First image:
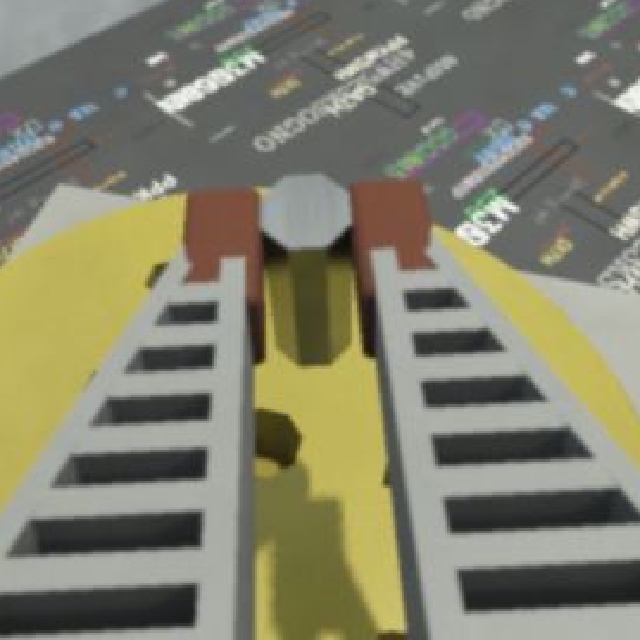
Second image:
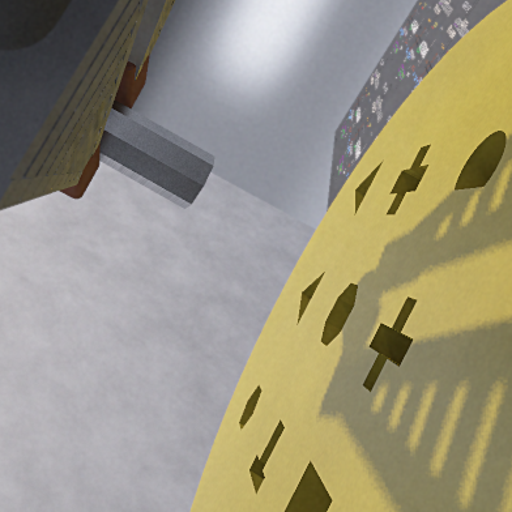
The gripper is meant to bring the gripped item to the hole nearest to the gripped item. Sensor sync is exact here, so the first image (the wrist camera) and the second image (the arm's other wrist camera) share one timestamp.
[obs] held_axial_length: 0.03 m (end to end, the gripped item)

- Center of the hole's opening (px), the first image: (263, 441)
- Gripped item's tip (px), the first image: (313, 332)
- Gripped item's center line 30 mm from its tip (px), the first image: (305, 211)
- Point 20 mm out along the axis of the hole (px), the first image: (259, 372)
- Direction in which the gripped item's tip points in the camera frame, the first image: [0.05, 0.66, 0.75]
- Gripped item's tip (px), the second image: (199, 182)
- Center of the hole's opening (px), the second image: (339, 313)
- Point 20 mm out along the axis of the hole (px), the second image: (244, 260)
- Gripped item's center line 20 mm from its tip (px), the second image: (112, 133)
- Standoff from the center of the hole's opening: 35 mm
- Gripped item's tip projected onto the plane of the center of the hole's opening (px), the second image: (363, 272)
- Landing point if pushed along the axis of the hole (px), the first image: (312, 461)

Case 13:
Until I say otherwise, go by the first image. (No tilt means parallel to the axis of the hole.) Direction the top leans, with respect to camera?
Toward the camera.

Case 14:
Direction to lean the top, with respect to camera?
Away from the camera.

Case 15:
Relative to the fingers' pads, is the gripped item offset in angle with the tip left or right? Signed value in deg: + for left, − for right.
0

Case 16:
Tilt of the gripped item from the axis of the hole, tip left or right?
Right

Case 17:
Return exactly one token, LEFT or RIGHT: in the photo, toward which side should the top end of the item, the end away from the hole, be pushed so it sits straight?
RIGHT

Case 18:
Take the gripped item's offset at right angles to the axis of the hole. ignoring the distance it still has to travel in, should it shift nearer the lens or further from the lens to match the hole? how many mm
further from the lens, 4 mm

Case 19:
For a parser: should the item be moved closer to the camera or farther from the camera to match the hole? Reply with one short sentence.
It should be moved farther from the camera.

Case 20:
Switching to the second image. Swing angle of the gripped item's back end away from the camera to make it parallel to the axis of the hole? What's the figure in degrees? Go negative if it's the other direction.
10

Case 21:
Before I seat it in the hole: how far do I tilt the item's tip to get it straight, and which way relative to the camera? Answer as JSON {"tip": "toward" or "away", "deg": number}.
{"tip": "toward", "deg": 10}
